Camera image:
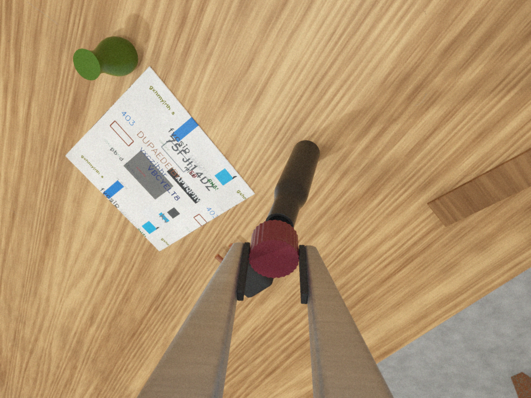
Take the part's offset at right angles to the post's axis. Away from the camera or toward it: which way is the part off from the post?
away
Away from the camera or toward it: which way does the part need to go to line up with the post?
toward
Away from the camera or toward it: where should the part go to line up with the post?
Toward it
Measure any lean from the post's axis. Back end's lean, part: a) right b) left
a
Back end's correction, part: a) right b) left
b
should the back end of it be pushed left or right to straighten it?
left
